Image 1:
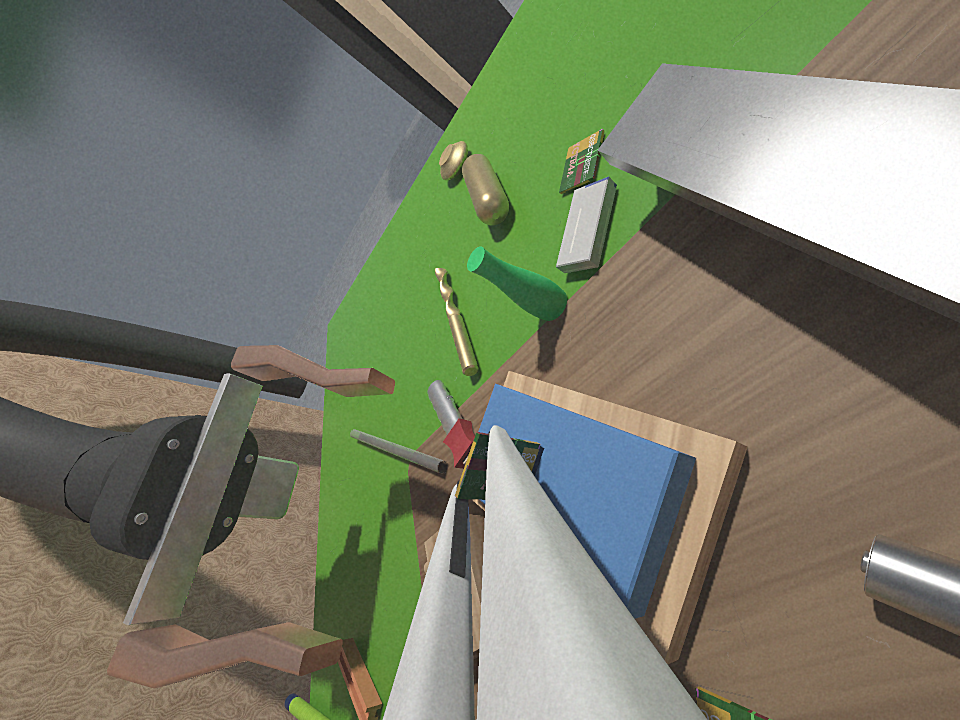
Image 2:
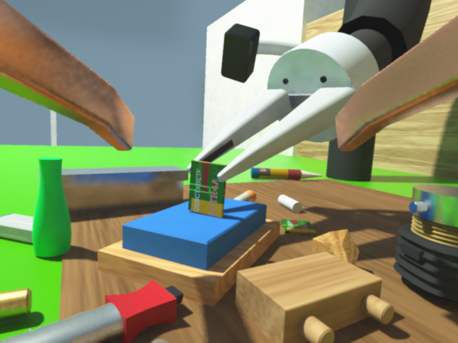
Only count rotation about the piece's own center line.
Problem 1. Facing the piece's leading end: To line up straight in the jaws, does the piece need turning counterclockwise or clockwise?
Counterclockwise
